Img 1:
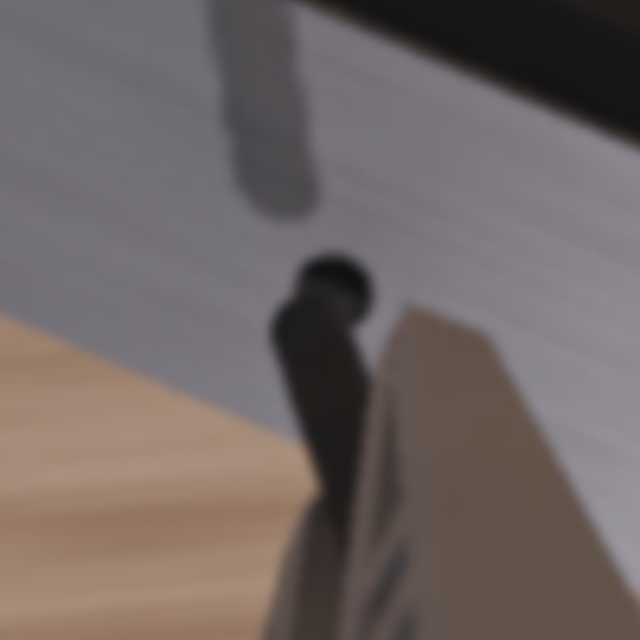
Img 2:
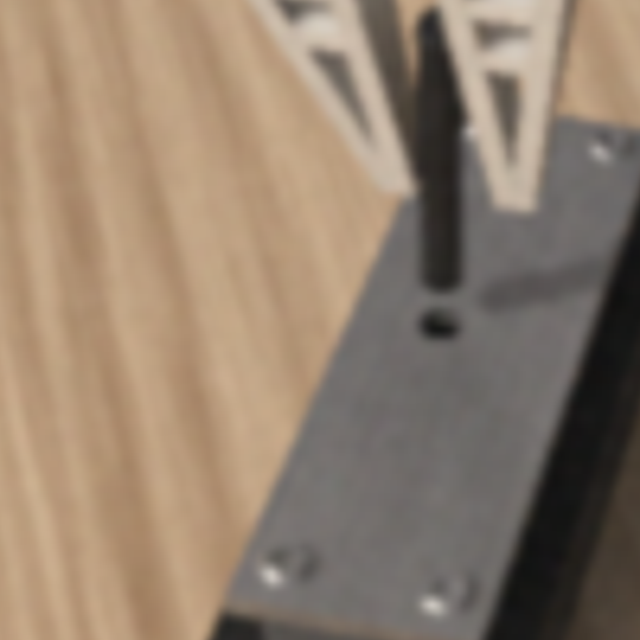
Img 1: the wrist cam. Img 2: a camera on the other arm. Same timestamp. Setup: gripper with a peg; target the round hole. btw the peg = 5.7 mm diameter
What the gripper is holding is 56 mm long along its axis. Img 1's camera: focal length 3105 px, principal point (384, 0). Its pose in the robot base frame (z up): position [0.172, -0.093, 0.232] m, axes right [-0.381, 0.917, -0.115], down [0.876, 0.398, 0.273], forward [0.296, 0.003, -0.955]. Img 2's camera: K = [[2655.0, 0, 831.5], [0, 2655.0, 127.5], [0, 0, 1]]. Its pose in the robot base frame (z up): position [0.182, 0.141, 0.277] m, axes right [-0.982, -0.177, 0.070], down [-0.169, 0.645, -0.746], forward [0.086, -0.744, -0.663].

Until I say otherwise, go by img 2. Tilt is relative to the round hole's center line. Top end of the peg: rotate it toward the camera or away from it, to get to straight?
Away
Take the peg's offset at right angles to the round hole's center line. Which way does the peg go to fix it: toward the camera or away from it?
Toward the camera, 0.8 mm.
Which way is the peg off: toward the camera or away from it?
Away from the camera, 0.8 mm.
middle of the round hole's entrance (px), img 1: (333, 292)
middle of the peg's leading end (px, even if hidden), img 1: (308, 327)
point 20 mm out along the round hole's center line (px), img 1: (292, 406)
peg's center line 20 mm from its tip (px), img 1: (352, 449)
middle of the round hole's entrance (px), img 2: (441, 323)
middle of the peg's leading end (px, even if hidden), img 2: (441, 278)
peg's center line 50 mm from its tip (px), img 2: (440, 56)
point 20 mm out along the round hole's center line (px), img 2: (436, 210)
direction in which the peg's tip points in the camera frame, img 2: [-0.12, 0.54, 0.83]
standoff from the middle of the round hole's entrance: 7.4 mm
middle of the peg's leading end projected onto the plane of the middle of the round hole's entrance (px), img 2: (443, 319)
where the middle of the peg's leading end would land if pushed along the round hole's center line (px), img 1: (322, 287)
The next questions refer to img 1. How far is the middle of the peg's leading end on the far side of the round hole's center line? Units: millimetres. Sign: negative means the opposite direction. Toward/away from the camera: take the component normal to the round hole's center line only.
-0.1
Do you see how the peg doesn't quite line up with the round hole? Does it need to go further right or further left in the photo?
It needs to go further right.
